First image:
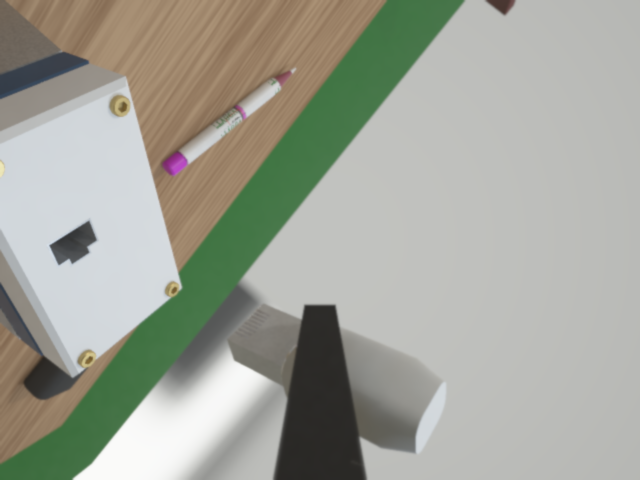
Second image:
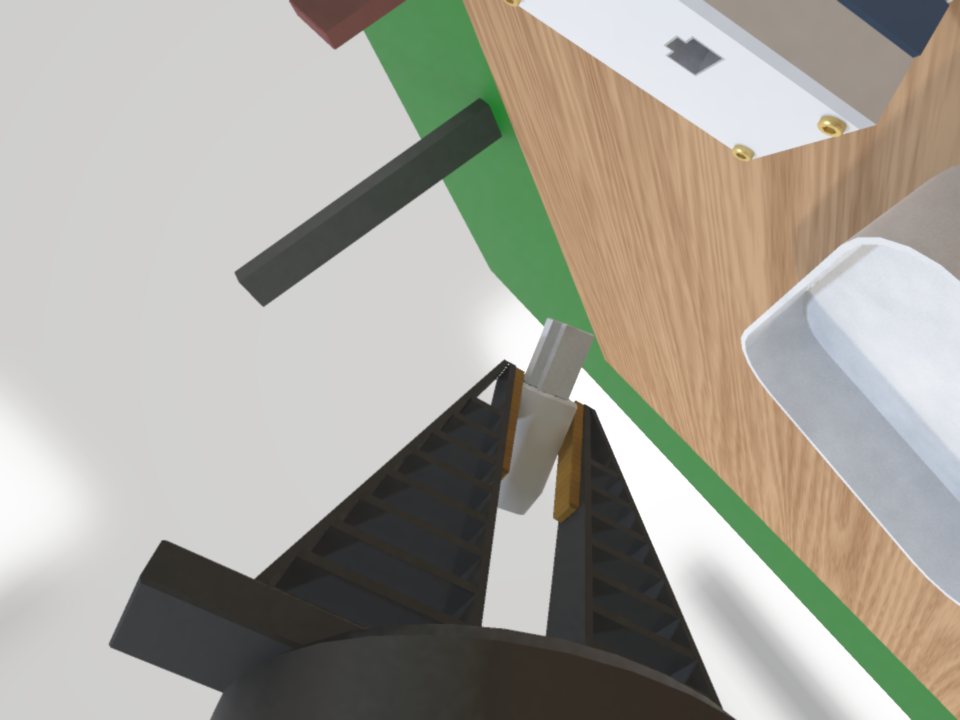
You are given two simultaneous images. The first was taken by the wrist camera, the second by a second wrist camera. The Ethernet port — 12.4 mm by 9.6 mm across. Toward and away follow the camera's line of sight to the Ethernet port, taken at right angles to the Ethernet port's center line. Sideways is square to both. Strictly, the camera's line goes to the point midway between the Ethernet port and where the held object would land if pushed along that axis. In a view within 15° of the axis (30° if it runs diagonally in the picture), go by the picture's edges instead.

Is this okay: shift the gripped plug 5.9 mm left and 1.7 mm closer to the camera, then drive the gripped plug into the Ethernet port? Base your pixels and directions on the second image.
Not yet. Tilt the gripped plug's back end 7.4° left and 2.5° closer to the camera, pivoting on its tip. Then make that move, and slide it straight in.
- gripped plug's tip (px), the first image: (248, 331)
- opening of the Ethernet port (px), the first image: (74, 242)
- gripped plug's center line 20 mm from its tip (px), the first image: (326, 368)
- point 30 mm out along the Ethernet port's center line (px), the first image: (149, 288)
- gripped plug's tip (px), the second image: (573, 327)
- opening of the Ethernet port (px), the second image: (694, 57)
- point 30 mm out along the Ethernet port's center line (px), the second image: (623, 181)
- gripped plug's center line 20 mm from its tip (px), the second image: (538, 411)
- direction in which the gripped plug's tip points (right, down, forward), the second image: [0.37, -0.93, -0.07]
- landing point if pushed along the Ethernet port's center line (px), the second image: (716, 73)
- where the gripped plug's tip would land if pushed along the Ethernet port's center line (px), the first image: (66, 225)
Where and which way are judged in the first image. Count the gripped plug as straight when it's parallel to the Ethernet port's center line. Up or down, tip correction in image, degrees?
Up 4.1°
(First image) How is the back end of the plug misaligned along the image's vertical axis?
Tilted up
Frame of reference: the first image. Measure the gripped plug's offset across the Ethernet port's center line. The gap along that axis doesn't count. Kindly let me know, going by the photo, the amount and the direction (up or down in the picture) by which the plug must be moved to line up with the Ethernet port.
Down, 2.9 mm
